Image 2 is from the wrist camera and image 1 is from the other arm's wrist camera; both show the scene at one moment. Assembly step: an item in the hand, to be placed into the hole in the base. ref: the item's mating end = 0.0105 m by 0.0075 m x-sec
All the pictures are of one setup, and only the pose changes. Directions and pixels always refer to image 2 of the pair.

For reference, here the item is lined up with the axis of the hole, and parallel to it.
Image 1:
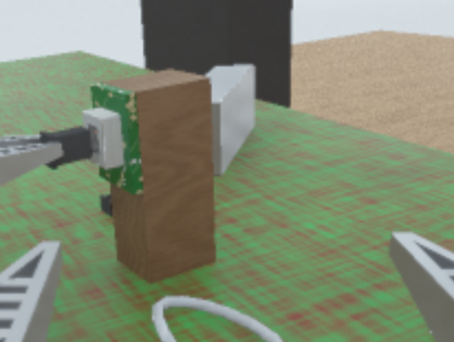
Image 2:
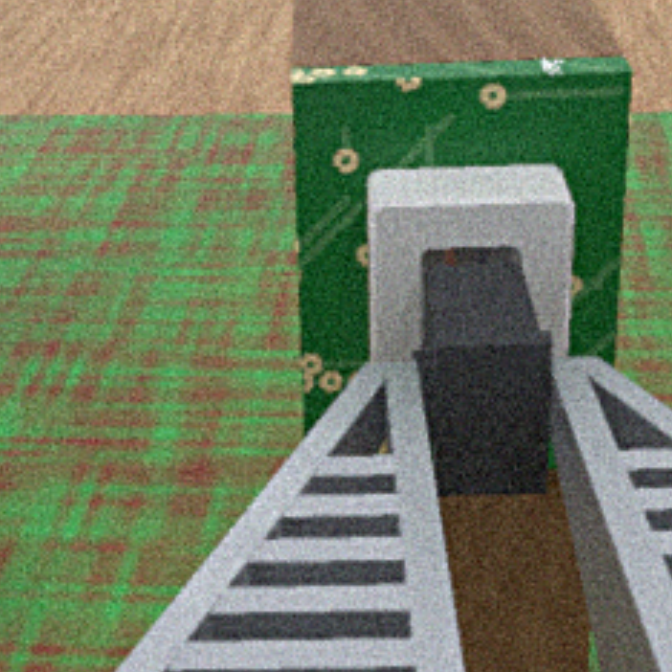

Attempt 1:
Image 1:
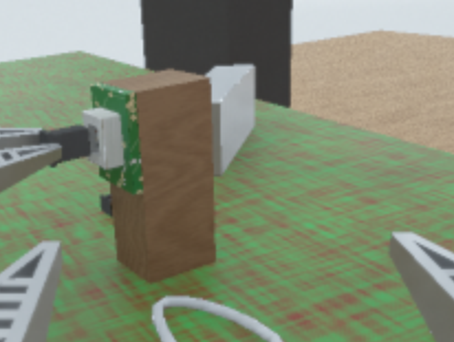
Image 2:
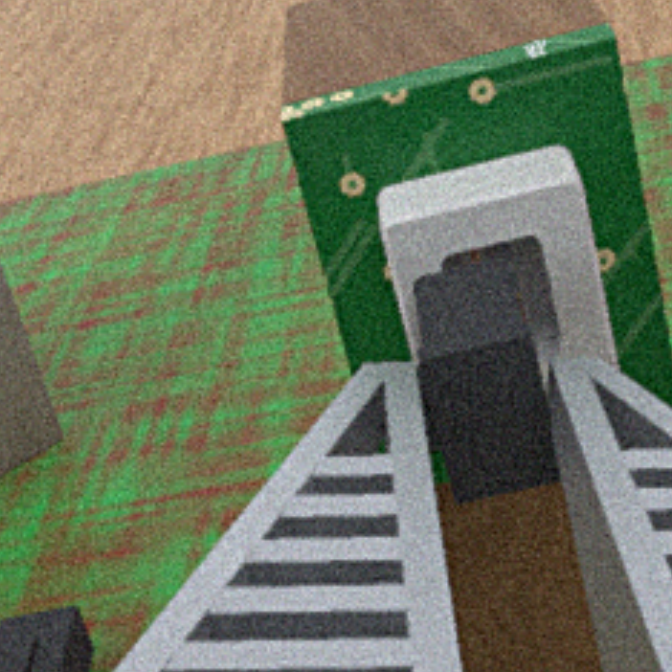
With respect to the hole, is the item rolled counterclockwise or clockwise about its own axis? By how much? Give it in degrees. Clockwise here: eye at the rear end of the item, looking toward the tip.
0.5 degrees counterclockwise

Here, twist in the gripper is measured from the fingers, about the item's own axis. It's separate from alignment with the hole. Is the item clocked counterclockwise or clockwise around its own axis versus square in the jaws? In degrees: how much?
13.3 degrees counterclockwise

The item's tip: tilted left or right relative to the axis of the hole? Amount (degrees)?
0.1 degrees left

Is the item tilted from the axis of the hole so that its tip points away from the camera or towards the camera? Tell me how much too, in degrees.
0.0 degrees
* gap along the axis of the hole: 2 mm

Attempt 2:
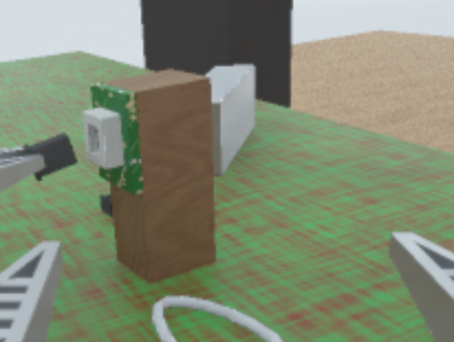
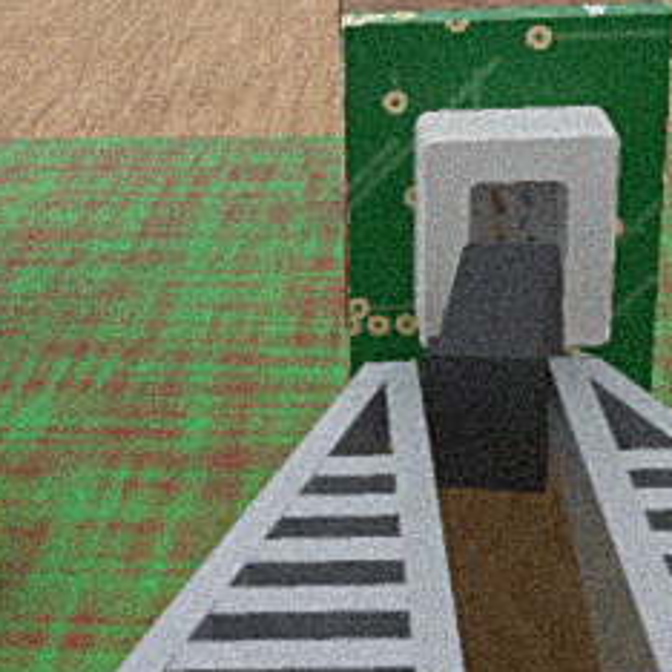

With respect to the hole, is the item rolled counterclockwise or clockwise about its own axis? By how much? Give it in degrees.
3.6 degrees counterclockwise

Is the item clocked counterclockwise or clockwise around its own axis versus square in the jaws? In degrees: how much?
5.0 degrees counterclockwise

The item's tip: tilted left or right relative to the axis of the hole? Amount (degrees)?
16.1 degrees right

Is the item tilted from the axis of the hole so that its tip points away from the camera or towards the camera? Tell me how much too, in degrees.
8.5 degrees towards

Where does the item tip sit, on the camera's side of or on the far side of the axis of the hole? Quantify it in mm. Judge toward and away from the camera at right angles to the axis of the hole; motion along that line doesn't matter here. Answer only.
1 mm to the far side
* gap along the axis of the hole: 8 mm
